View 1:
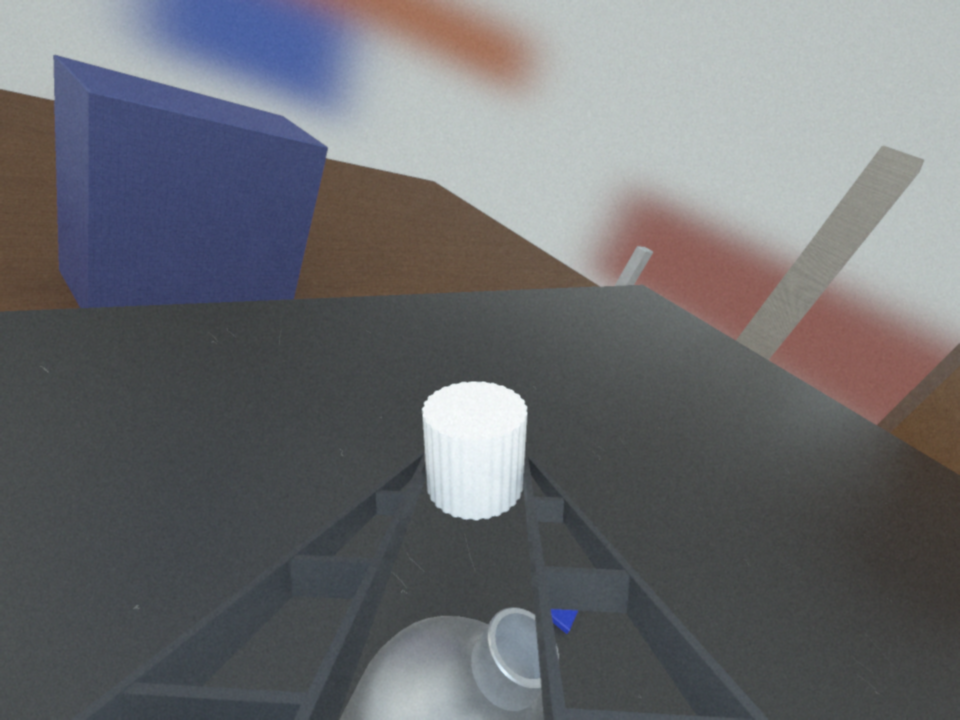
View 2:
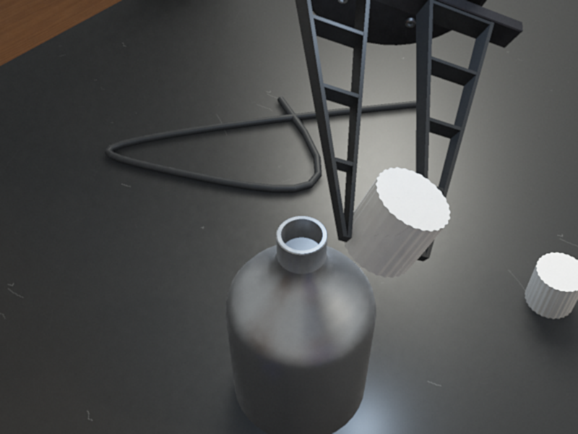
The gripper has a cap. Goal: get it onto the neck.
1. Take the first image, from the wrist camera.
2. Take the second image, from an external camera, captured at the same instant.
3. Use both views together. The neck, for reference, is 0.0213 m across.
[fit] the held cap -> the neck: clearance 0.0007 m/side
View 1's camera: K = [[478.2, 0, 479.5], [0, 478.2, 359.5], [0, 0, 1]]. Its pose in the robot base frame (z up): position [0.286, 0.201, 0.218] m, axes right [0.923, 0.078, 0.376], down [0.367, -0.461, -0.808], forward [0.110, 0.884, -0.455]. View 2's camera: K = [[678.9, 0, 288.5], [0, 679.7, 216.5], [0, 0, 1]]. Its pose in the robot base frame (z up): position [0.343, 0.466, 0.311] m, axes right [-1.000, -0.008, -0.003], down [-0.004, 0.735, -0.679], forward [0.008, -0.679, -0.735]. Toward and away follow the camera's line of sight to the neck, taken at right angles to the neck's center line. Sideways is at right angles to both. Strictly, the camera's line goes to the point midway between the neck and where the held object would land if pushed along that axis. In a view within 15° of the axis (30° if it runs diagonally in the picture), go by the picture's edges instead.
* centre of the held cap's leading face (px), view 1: x=474, y=483
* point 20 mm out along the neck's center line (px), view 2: x=302, y=200
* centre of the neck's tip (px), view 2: x=301, y=234
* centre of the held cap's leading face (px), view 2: x=377, y=245
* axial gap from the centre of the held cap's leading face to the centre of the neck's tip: 24.0 mm
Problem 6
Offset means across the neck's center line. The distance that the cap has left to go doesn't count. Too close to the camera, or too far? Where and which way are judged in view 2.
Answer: Too close.
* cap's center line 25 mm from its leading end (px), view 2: x=411, y=201
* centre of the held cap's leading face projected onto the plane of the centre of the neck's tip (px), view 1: x=446, y=536
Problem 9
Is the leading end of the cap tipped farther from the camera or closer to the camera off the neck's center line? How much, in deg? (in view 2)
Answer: closer, 2°
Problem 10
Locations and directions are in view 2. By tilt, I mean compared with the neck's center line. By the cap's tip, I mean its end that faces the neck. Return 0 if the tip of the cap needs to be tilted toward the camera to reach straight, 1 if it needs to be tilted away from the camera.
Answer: 1
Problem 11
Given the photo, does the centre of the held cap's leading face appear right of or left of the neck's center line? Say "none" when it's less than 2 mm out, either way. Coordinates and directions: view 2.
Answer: right
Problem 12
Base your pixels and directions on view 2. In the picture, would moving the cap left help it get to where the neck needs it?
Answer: Yes
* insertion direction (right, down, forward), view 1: [-0.38, 0.81, 0.45]
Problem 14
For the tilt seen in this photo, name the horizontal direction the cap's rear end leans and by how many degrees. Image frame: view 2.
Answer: Right, 22°
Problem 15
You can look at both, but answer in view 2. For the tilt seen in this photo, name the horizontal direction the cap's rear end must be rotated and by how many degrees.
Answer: Left, 22°
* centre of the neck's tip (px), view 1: x=524, y=644
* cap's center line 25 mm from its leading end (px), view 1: x=474, y=412
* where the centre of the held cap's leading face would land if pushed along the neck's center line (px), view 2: x=371, y=286
